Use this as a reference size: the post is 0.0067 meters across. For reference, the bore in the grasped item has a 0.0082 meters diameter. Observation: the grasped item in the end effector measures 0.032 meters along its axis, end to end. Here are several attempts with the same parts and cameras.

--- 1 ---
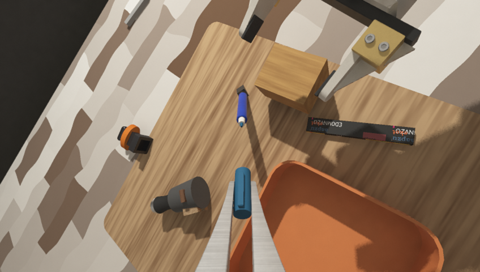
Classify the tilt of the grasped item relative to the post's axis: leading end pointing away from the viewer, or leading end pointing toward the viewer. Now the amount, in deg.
11 degrees toward
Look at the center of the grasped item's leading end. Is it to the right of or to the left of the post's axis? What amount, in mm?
2.3 mm right
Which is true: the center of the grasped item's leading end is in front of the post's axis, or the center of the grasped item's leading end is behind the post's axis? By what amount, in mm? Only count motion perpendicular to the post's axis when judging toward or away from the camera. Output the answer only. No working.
3.2 mm behind
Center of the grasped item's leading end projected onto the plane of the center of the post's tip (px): [243, 129]

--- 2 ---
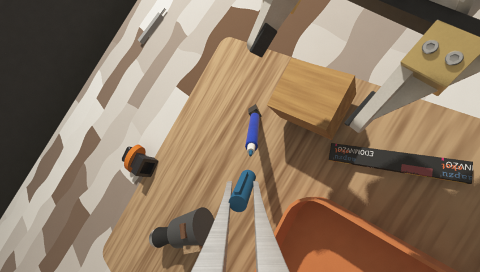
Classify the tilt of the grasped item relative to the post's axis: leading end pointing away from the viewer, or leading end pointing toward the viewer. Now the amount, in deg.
5 degrees away
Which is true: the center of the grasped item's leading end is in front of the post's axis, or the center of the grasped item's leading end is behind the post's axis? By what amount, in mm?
3.7 mm behind
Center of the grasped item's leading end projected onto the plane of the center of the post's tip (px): [250, 159]
